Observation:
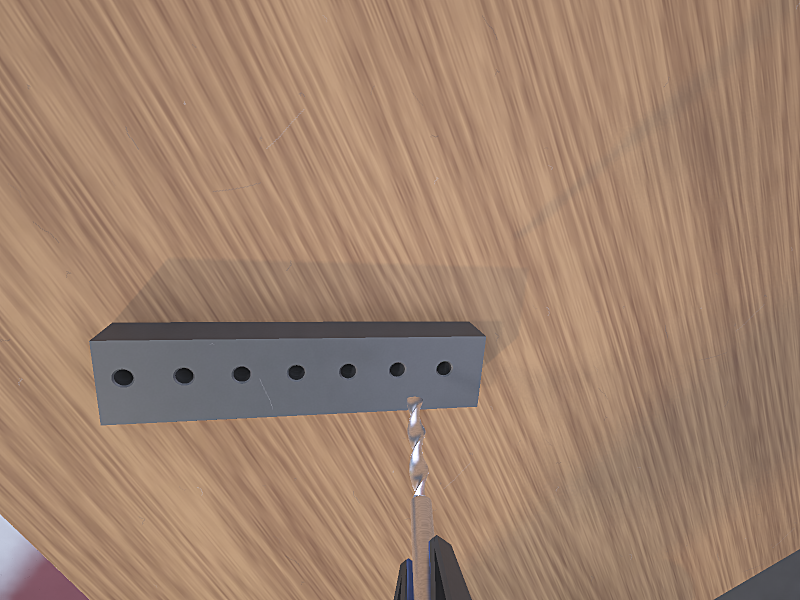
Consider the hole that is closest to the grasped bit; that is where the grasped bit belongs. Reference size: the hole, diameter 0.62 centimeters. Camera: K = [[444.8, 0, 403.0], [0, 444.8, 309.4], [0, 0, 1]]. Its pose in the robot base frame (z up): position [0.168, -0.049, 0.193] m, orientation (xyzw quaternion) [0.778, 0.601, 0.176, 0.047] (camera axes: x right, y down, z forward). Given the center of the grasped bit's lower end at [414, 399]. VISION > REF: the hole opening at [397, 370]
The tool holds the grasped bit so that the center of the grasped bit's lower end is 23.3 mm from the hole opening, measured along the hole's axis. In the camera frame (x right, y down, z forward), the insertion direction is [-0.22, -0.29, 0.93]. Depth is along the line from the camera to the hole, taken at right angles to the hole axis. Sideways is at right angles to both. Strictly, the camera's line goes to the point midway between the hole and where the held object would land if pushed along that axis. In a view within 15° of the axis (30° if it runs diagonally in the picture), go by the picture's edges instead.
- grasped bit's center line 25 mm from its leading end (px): [418, 455]
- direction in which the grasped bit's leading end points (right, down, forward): [-0.02, -0.52, 0.86]

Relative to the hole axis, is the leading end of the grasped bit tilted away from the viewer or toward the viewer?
toward

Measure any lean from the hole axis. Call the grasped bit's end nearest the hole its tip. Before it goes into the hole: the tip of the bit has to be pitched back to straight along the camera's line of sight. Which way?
Away from the lens

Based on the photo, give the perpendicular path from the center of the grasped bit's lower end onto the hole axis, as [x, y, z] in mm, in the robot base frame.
[-1.3, -1.0, 0.0]
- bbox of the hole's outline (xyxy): [390, 363, 405, 377]

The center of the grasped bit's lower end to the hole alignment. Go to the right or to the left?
left
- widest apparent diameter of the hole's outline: 15 px
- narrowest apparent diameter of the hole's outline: 14 px

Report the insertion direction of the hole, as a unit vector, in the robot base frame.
[0.00, 0.00, -1.00]

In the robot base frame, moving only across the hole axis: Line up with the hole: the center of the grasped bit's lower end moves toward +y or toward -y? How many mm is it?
1 mm -y

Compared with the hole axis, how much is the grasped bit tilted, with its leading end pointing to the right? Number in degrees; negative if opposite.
+15.9

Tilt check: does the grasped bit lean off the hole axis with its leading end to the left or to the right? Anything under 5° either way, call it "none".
right

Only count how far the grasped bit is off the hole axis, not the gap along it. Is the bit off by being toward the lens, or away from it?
Away from the lens, 1 mm.

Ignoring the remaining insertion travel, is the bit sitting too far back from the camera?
Yes.

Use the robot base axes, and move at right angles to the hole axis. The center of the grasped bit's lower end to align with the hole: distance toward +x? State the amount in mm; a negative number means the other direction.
-1

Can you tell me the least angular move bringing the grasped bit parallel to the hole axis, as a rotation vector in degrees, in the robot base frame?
[-14, -11, 0]
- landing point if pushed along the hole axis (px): [400, 372]
